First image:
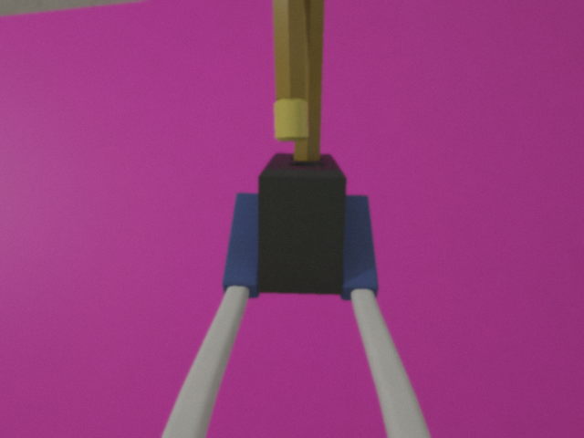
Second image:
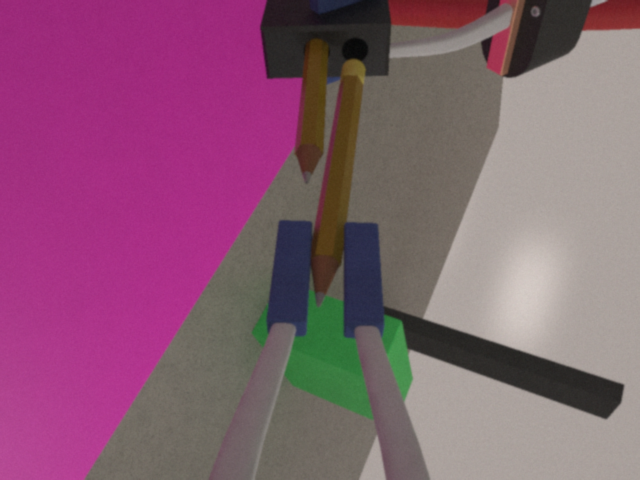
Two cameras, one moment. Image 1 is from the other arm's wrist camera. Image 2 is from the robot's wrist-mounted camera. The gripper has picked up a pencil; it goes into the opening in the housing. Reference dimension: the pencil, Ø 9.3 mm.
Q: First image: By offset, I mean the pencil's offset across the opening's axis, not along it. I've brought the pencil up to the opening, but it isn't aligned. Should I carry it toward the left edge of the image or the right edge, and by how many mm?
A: The right edge, 4.5 mm
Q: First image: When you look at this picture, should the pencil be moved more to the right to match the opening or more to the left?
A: right
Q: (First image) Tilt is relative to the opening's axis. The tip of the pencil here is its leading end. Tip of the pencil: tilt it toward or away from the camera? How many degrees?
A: Away, 5°
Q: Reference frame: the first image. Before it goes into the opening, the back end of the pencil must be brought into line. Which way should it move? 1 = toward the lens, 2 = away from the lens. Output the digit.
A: 1
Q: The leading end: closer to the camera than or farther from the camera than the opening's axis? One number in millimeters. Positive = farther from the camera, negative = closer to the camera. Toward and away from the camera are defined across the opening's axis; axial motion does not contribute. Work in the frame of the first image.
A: 0.6
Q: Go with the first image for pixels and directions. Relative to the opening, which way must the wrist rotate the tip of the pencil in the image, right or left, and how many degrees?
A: Left, 3 degrees
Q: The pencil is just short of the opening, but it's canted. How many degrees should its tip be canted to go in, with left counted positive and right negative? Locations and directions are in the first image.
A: +3°
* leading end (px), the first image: (291, 141)
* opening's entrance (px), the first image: (307, 164)
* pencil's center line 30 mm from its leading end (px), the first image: (288, 29)
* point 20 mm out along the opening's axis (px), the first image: (308, 91)
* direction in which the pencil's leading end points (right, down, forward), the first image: [0.03, 0.99, 0.13]
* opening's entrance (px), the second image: (354, 50)
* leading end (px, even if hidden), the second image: (353, 68)
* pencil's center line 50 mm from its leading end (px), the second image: (341, 148)
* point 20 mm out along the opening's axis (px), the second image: (355, 75)
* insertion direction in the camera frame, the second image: [0.03, -0.73, 0.68]
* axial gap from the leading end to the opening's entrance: 6.4 mm
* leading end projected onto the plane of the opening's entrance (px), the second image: (353, 60)
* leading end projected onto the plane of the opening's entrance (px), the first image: (291, 163)
